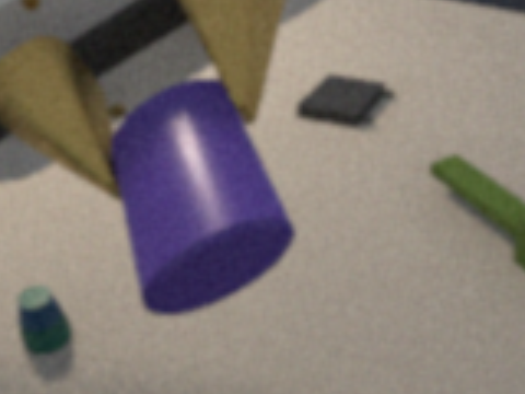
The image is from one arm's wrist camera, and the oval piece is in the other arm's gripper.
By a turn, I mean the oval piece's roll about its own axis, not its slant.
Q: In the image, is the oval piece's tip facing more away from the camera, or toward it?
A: Toward
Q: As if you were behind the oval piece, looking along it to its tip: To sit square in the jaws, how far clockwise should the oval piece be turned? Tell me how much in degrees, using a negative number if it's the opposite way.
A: 0
